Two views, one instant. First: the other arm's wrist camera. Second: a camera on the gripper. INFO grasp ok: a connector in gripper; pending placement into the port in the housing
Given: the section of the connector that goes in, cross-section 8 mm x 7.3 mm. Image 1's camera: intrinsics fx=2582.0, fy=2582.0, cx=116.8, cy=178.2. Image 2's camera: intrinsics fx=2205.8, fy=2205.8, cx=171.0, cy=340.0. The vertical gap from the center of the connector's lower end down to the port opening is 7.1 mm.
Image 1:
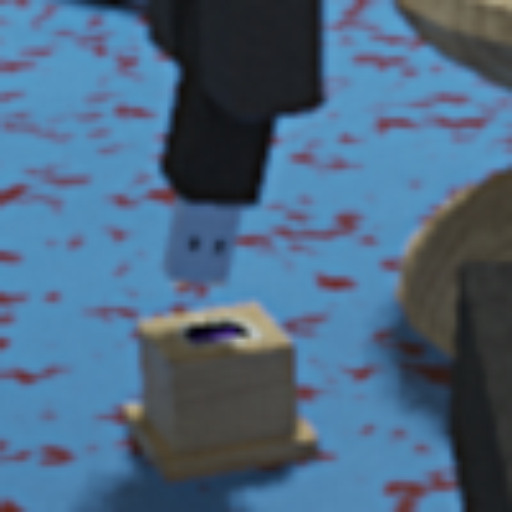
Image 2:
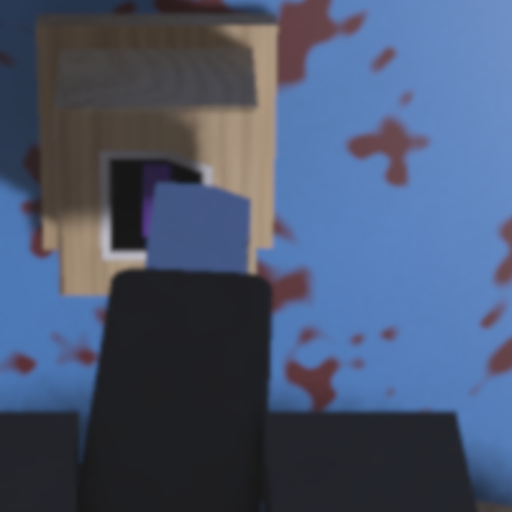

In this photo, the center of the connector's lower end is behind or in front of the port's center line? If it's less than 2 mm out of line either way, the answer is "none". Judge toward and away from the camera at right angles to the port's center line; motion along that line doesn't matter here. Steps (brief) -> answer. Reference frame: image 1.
Image 1: leading end at [190, 274], port at [214, 331]
Image 2: leading end at [203, 223], port at [156, 205]
Let g be the gap along the axis, d the offset away from image 1's camera, and s the offset to the right in image 1
s ≈ -2.8 mm
In image 1 it looks 7.7 mm out along the axis: 0.93 g + 0.37 d = 7.7
In image 2 it looks 3.7 mm across the axis (right is positive): 0.97 d - 0.26 s = 3.7
Solving: g = 7.1 mm, d = 3.1 mm
Answer: Behind

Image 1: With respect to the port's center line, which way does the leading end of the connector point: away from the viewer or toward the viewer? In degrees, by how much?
Away, 1°

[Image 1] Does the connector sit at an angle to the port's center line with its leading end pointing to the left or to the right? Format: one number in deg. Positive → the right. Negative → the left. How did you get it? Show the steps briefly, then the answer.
Leading end at [190, 274]
20 mm back along its center line: [219, 133]
If it were straight, that would be at [182, 130]
The difference has a component of 37.0 px to the right
At about 7.68 px/mm, that's 37.0 / 7.68 = 4.8 mm
Its back end leans asin(4.8 / 20) = 14° that way, so its leading end points to the left
Answer: -14
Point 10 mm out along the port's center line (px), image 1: [211, 260]
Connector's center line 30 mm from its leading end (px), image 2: [171, 501]
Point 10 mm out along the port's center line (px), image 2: [155, 261]
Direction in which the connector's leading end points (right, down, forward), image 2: [0.08, -0.67, 0.74]
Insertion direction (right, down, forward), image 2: [0.00, -0.49, 0.87]
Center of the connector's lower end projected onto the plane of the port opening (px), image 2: [202, 185]
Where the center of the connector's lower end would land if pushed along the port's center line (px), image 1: [193, 323]

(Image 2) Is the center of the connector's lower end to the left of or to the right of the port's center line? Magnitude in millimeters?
Right, 3.8 mm
